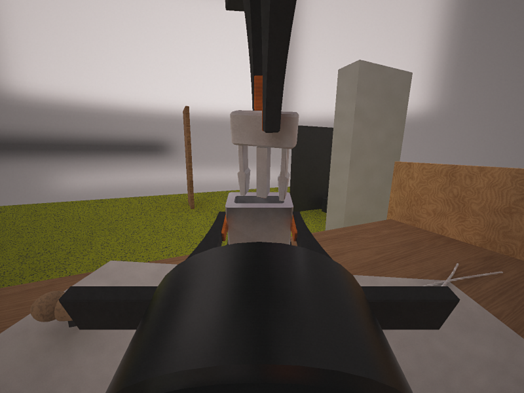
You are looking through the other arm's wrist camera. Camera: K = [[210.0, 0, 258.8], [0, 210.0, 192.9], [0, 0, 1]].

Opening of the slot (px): (259, 199)
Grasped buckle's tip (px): (263, 195)
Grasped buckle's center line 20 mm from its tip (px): (263, 158)
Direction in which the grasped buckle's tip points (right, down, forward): [0.00, 0.89, 0.46]
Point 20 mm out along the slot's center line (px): (259, 165)
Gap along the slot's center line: 5.3 mm
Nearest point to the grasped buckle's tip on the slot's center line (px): (259, 191)
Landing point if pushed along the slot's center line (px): (263, 203)
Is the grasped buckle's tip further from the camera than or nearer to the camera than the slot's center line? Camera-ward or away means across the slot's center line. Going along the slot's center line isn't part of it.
Nearer
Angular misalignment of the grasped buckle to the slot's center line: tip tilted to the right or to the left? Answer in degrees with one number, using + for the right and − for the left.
0
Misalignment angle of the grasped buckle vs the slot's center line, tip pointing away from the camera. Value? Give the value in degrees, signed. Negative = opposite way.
0
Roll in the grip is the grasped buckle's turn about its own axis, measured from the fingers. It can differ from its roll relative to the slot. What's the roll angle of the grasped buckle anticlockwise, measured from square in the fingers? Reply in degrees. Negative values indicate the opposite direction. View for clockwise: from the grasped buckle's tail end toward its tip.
-28
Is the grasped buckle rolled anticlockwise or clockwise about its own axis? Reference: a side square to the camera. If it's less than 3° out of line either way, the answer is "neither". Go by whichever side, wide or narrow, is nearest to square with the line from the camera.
Clockwise
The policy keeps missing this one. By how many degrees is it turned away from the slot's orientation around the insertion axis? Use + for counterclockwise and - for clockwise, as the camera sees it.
-16°
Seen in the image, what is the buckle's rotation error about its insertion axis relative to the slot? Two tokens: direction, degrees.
clockwise 16
